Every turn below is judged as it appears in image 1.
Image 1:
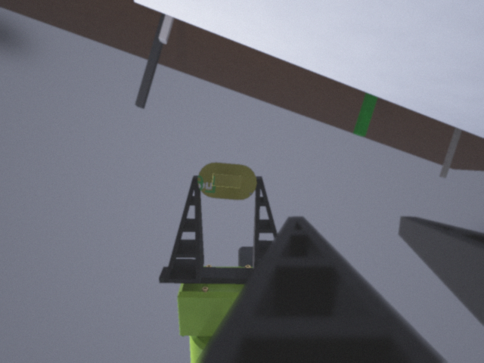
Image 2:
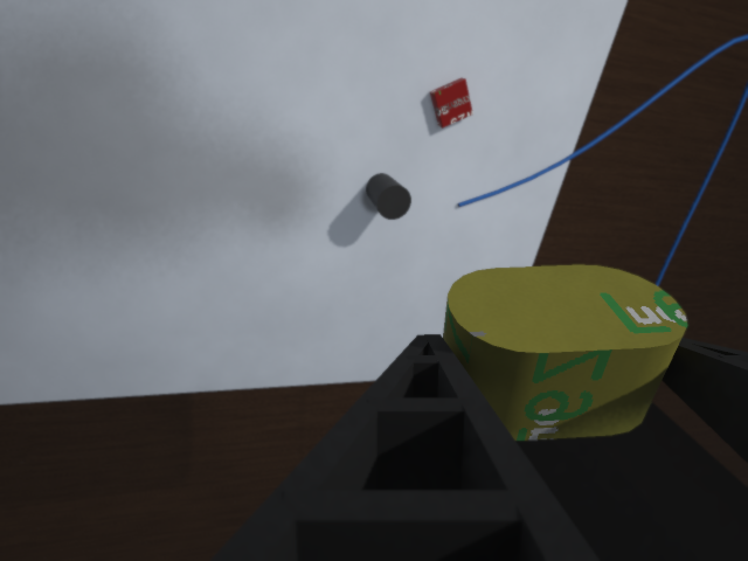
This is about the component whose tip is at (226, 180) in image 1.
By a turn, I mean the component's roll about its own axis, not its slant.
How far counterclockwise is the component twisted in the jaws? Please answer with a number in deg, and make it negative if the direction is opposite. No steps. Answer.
-4

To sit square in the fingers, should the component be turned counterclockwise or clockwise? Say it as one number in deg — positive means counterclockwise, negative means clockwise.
4
